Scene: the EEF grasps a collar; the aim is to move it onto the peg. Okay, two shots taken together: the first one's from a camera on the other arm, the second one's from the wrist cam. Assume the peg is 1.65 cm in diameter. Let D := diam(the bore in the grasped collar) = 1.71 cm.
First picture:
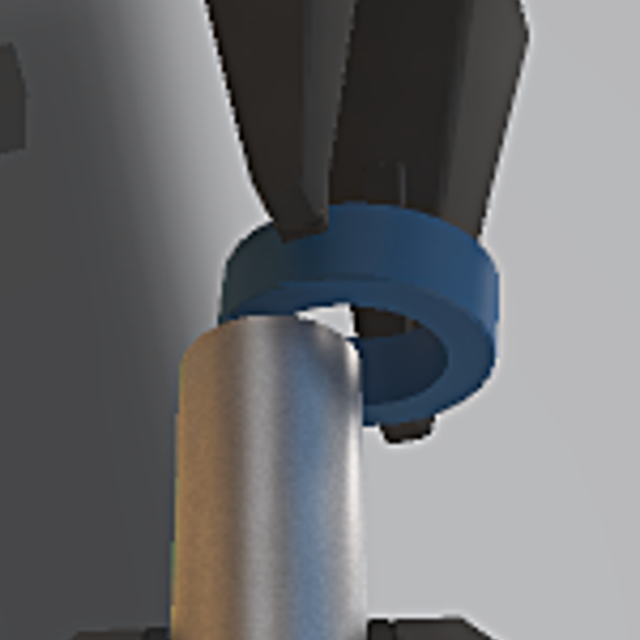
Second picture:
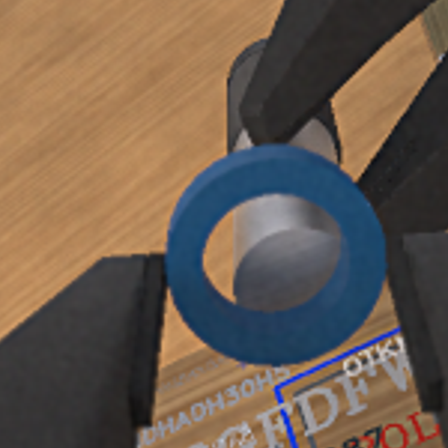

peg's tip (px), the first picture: (269,372)
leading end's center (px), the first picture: (353,358)
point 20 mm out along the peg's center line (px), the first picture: (270,205)
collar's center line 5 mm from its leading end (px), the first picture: (357,311)
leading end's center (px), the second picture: (270,246)
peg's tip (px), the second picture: (298,288)
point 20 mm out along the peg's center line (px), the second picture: (307,370)
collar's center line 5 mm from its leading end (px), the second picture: (274,259)
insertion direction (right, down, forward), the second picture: [0.08, -0.45, 0.89]
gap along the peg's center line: 1.9 mm
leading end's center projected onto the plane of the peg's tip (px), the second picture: (269,239)
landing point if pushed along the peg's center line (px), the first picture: (353,375)
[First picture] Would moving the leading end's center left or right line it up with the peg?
left
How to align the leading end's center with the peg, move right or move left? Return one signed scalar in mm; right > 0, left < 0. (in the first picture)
-7.6
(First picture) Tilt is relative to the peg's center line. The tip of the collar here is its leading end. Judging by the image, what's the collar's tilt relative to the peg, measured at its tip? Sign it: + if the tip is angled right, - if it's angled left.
-6°
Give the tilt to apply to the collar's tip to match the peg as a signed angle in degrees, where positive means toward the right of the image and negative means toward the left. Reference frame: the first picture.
+6°
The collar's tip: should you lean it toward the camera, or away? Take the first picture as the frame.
toward
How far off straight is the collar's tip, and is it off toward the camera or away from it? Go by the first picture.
6°, away from the camera
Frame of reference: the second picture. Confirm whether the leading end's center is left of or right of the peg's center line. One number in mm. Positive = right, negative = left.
-3.0
